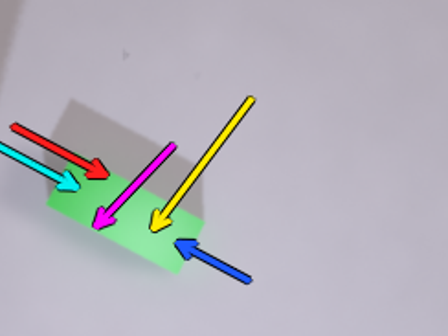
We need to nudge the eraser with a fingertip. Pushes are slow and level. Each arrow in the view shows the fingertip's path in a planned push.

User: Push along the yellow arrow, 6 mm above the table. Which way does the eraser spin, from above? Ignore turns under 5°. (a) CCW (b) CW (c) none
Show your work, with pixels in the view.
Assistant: The push goes from [251, 99] to [154, 228].
In the view, it goes mostly down.
The center of mass is at [125, 214].
The push's line passes right of the center of mass.
Pushing down, right of the center of mass, turns it clockwise.
Answer: b
